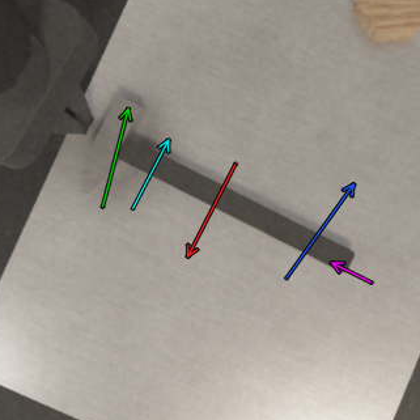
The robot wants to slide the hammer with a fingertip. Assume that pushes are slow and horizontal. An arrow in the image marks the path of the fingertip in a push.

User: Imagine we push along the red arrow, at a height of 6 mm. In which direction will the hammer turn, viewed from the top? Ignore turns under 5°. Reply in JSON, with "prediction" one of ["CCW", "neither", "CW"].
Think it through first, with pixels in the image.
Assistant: The push goes from (235, 163) to (187, 256).
In the image, it goes mostly down.
The center of mass is at (131, 148).
The push's line passes right of the center of mass.
Pushing down, right of the center of mass, turns it clockwise.
Answer: {"prediction": "CW"}
